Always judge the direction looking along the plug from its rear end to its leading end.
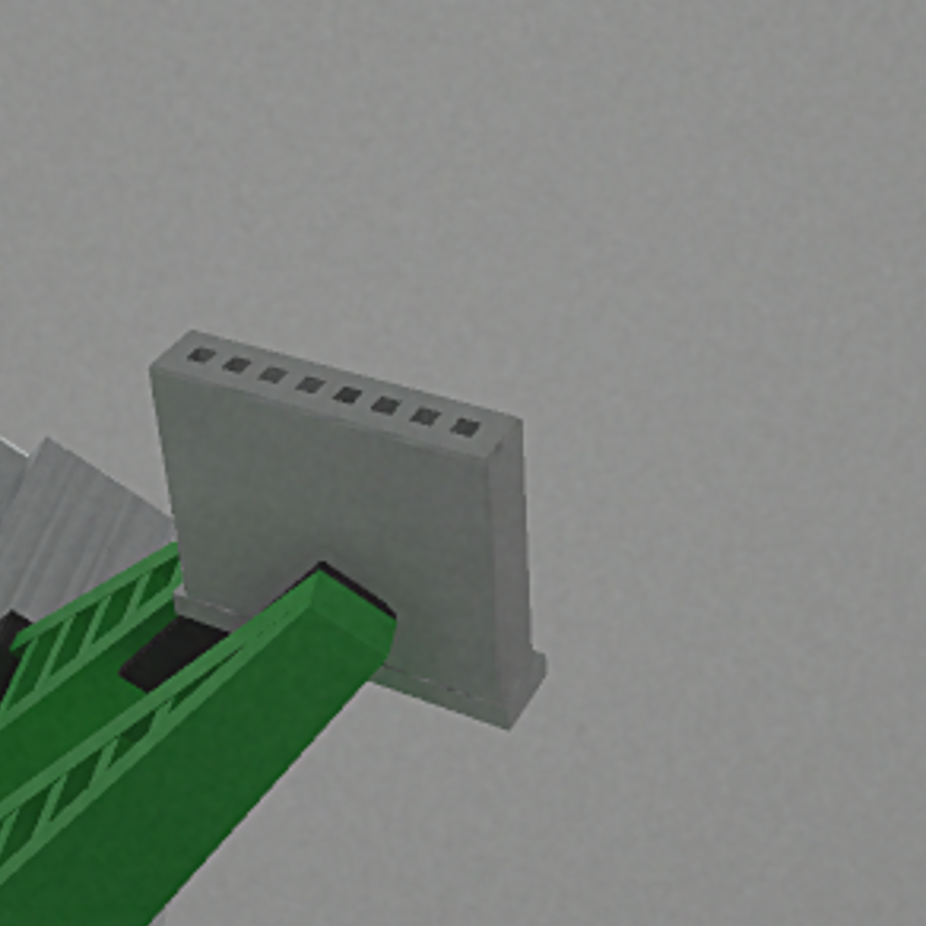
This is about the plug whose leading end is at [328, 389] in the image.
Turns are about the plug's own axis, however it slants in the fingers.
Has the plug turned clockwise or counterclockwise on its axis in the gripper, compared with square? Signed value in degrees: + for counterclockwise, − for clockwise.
18
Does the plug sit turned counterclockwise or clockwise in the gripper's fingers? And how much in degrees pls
18° counterclockwise
